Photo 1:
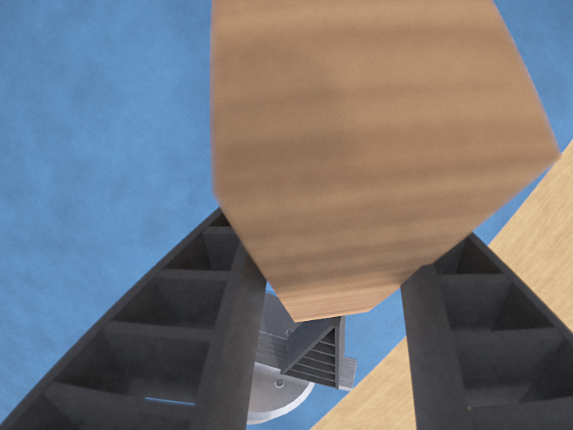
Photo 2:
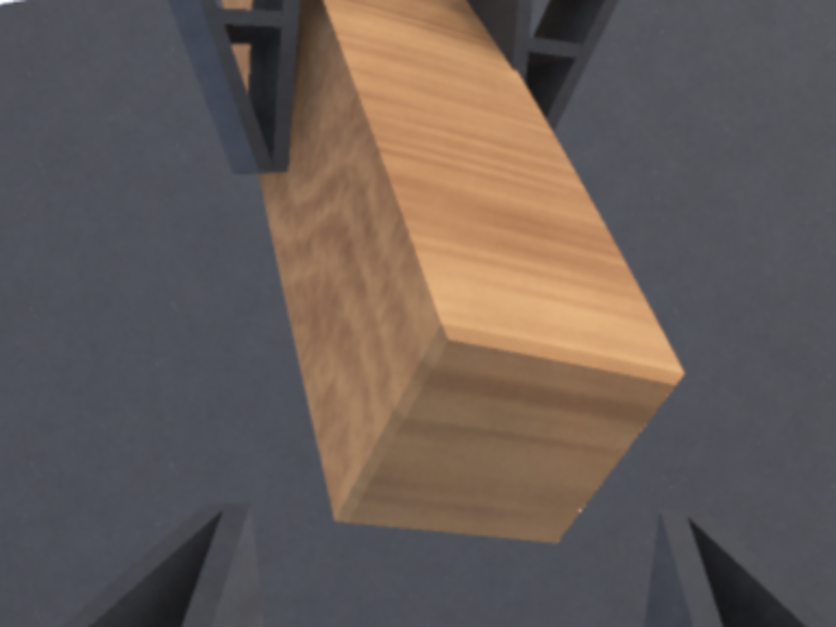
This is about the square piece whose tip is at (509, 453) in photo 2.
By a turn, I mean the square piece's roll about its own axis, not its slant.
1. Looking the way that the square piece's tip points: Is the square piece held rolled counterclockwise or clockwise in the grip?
counterclockwise
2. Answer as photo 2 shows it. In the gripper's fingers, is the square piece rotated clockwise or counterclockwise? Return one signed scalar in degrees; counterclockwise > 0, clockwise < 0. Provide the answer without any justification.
-9
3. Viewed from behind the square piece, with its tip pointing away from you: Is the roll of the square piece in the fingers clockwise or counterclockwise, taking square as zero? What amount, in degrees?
counterclockwise, 9 degrees
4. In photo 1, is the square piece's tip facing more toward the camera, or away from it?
away
